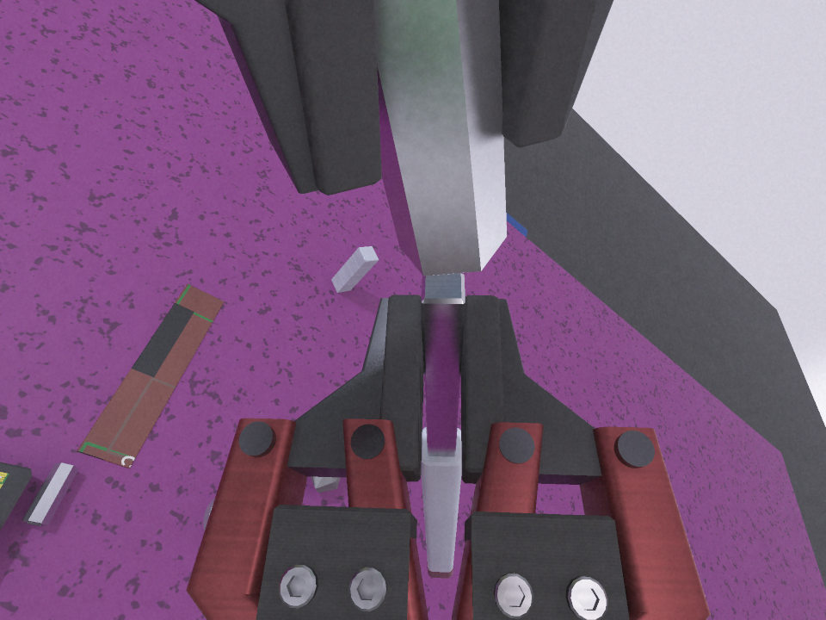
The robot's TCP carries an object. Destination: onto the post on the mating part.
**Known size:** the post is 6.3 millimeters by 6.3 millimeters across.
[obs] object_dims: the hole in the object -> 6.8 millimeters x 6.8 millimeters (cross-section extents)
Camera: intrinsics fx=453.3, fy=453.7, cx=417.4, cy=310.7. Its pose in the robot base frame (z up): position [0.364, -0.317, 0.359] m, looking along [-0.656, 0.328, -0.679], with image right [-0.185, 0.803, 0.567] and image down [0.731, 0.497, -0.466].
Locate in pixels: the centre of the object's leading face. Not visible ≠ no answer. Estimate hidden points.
(452, 243)

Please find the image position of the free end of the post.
(443, 285)

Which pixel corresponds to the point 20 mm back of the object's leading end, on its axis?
(426, 67)

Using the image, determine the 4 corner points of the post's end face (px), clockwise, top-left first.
(425, 272), (461, 273), (461, 298), (424, 298)

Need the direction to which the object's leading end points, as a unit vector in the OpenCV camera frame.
[0.17, 0.67, 0.72]

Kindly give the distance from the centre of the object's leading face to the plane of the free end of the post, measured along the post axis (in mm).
11.8 mm

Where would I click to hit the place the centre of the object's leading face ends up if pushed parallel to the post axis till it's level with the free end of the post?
(450, 309)

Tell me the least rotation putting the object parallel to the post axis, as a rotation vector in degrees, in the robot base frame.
[-8, -1, 0]

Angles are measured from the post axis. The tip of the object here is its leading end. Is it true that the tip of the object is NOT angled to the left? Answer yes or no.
yes

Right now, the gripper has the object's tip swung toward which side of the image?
Right

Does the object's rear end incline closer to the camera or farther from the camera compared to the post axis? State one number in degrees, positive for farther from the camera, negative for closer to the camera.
0

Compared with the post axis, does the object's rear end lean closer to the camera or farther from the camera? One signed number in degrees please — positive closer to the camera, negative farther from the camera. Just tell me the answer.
0

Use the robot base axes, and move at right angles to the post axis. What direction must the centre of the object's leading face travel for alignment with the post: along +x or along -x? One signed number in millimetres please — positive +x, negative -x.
-4.6

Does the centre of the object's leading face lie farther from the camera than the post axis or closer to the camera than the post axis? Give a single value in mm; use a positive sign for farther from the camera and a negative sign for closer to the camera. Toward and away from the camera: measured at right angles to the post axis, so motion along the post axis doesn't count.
-4.8

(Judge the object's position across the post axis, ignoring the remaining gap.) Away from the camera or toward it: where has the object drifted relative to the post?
Toward it

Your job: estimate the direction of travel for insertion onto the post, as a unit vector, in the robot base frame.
[0.00, 0.60, -0.80]
